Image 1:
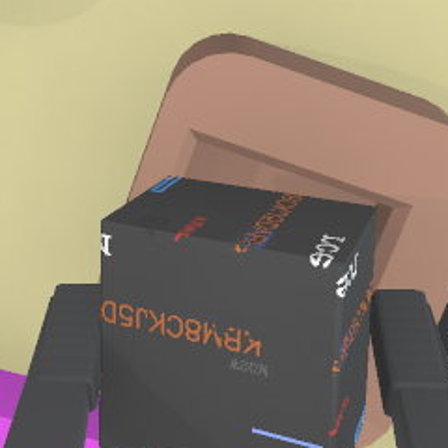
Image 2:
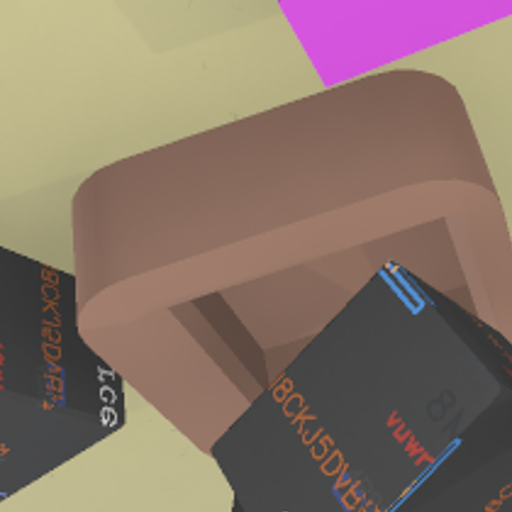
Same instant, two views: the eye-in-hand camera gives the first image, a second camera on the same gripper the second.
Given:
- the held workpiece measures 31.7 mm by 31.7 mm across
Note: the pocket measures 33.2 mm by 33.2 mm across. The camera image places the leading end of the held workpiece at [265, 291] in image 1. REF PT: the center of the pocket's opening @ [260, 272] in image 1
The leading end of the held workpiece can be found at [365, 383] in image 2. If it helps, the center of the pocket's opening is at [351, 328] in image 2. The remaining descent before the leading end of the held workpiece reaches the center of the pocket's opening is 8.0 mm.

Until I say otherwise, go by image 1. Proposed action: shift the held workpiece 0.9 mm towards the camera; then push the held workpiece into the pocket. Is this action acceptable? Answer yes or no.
No. That move goes the wrong way. Tilt the held workpiece's tail end 20.7° right and 5.7° away from the camera, pivoting on its leading end. Twist it 18.6° clockwise, as seen from its tail end. Shift the held workpiece 0.9 mm away from the camera. Then guide it straight in.
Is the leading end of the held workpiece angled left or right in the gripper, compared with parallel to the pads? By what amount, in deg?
21.3° right
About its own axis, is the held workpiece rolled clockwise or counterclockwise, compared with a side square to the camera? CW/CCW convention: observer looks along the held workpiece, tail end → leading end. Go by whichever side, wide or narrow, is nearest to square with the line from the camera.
Counterclockwise
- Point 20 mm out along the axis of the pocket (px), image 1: [267, 341]
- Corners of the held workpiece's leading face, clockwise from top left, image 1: [175, 179], [372, 209], [361, 410], [171, 363]
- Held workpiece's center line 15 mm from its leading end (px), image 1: [230, 338]
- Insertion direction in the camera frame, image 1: [0.00, -0.18, 0.98]
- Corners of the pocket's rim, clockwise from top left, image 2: [188, 310], [446, 225], [487, 343], [274, 411]
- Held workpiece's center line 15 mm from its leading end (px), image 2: [429, 469]
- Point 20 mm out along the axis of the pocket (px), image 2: [384, 467]
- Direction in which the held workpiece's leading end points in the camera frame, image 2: [-0.53, -0.56, 0.64]
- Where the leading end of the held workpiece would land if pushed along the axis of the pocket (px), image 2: [353, 331]
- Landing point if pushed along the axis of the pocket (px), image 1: [262, 266]
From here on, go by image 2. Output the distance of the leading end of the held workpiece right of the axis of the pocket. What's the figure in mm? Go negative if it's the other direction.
0.1
